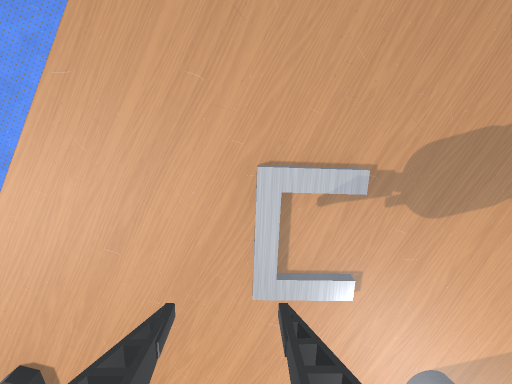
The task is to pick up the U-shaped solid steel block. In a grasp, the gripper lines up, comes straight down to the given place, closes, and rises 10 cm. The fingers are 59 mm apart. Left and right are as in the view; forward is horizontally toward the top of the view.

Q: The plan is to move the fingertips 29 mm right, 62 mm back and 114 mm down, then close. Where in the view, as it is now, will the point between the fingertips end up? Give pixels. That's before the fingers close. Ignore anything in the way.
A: (263, 289)

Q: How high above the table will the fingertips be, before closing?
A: 8 mm

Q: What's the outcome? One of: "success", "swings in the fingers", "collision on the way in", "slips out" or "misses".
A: collision on the way in

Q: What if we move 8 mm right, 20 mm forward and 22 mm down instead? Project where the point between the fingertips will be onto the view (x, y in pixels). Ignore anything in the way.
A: (241, 259)

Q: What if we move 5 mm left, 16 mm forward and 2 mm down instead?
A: (218, 282)
